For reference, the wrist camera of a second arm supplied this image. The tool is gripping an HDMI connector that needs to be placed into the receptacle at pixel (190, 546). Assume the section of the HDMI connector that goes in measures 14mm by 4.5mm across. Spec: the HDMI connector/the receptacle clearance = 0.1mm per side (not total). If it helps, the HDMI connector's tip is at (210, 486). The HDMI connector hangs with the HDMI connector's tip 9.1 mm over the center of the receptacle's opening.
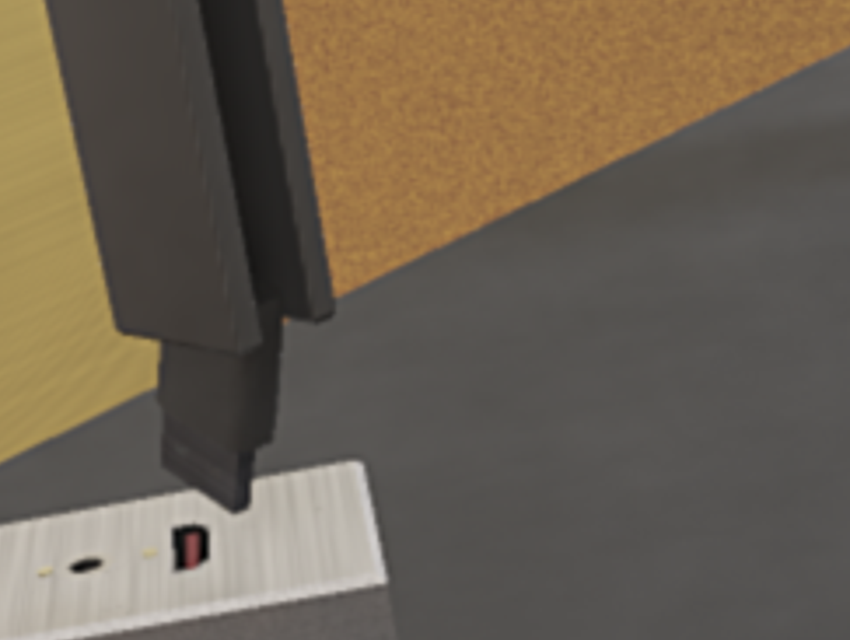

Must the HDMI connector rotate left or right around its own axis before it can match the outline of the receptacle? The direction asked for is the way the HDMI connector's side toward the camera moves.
Left

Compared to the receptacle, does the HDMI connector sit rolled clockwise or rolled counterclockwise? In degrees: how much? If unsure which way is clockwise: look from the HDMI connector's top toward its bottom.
Counterclockwise, 38°

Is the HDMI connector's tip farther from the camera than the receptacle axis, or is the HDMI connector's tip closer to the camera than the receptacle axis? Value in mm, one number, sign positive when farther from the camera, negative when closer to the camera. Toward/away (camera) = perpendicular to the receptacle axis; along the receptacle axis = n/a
-4.3

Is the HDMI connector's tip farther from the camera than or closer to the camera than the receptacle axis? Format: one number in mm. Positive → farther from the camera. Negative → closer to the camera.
-4.3

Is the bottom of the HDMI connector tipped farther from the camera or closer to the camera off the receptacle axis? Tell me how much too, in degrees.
Farther, 10°

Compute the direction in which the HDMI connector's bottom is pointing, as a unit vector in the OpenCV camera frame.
[-0.06, 0.81, 0.58]

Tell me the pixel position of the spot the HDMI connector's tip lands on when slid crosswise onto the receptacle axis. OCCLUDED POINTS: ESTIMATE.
(176, 480)

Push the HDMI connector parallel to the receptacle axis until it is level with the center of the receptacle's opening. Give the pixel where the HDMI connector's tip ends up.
(224, 553)

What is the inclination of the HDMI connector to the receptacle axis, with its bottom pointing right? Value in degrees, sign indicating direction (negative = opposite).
-13

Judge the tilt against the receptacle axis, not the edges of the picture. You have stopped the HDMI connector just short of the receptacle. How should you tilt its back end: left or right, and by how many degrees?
Left, 13°
